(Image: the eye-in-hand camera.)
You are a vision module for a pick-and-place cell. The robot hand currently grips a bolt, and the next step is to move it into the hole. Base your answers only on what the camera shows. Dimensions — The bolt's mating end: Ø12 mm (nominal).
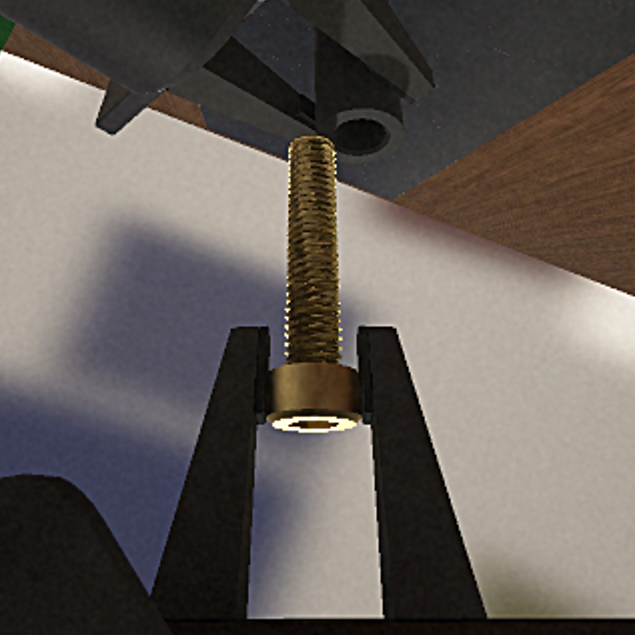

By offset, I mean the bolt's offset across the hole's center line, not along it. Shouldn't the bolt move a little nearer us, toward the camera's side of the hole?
Yes
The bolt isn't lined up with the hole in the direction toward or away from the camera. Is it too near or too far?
Too far
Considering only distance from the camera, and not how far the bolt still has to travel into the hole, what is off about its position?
It is too far from the camera
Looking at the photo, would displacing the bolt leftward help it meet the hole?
No
